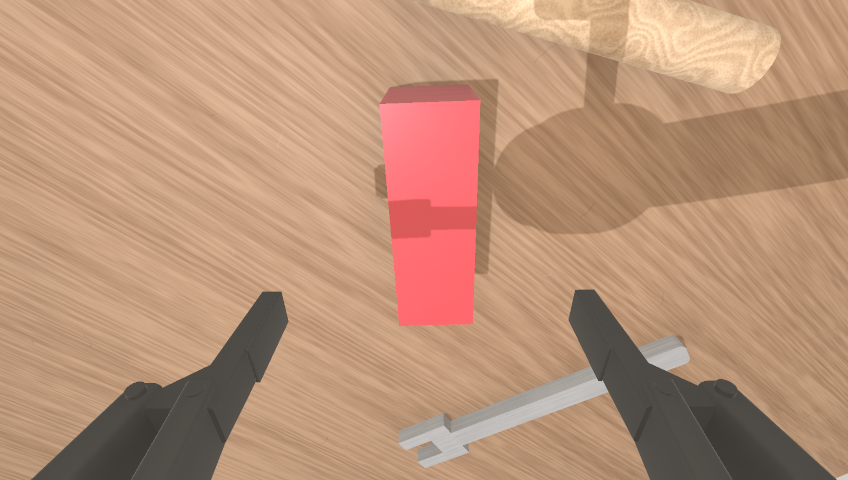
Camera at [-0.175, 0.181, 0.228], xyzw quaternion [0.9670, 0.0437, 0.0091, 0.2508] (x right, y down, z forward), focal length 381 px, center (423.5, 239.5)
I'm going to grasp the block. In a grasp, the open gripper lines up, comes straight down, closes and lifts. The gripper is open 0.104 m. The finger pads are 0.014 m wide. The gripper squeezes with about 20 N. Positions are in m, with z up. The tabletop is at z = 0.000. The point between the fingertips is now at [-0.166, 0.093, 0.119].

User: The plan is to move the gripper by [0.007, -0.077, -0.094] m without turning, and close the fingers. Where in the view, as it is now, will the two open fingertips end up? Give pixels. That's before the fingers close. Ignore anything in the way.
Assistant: [350, 308] and [503, 307]

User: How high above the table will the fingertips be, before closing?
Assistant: 0.024 m

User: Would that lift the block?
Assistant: No
